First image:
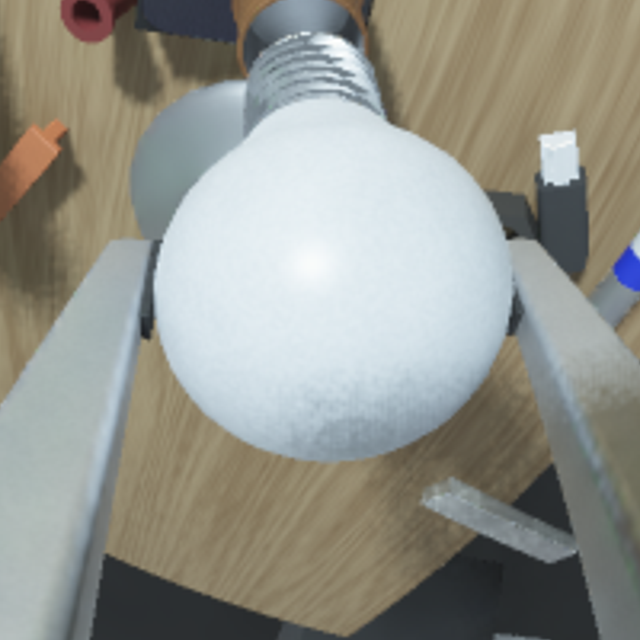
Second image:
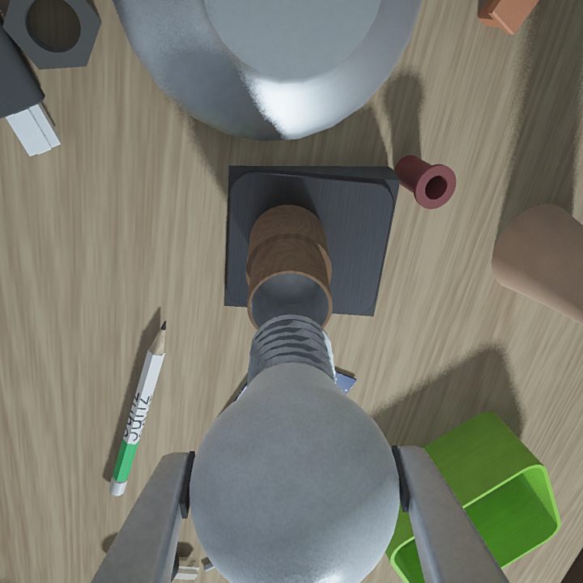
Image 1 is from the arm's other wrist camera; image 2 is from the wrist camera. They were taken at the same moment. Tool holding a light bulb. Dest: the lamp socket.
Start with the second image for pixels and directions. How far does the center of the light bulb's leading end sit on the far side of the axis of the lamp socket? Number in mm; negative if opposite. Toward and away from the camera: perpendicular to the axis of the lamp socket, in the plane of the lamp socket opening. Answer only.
+2.4
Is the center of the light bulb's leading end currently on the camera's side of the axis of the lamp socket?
no
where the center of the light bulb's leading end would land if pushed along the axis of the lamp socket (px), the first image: (304, 41)
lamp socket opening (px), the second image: (289, 308)
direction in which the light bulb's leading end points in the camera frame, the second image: [-0.02, -0.48, 0.88]
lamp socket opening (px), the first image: (303, 51)
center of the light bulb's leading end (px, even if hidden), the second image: (290, 346)
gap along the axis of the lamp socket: 20.1 mm
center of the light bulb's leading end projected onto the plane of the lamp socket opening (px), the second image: (289, 314)
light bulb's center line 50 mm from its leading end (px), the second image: (294, 468)
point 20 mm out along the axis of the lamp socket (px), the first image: (309, 96)
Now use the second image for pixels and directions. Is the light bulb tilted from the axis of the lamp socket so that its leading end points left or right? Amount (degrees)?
0 degrees
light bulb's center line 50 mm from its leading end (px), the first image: (330, 263)
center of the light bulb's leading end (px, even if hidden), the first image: (310, 86)
